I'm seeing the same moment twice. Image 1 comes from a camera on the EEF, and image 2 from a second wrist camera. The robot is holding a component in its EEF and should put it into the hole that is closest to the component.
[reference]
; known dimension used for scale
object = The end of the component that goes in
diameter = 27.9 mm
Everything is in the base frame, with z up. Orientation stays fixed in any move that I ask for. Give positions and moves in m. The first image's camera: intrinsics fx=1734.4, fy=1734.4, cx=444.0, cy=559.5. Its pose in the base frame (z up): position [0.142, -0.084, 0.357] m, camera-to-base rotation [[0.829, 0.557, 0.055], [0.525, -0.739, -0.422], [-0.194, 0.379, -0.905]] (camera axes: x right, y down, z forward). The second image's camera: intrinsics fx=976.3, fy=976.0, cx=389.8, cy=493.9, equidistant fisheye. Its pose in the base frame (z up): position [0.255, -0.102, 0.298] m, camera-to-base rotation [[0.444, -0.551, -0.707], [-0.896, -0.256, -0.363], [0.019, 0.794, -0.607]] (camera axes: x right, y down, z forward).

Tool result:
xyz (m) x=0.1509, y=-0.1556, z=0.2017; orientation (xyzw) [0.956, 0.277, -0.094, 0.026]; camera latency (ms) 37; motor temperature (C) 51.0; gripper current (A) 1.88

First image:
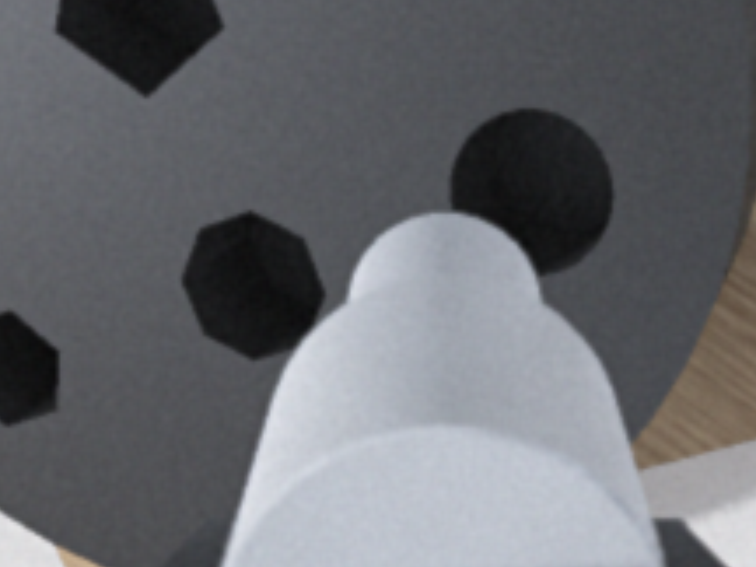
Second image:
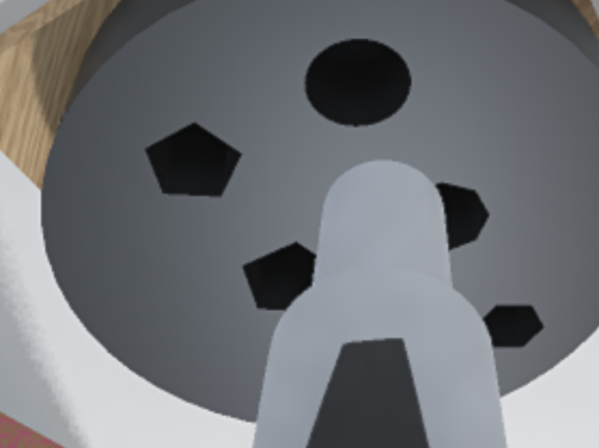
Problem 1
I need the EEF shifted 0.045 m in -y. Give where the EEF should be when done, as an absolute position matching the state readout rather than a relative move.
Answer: x=0.1509, y=-0.2006, z=0.2017
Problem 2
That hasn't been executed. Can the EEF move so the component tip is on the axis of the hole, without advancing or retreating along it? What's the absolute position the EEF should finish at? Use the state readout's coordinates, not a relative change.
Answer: x=0.1488, y=-0.1518, z=0.2018
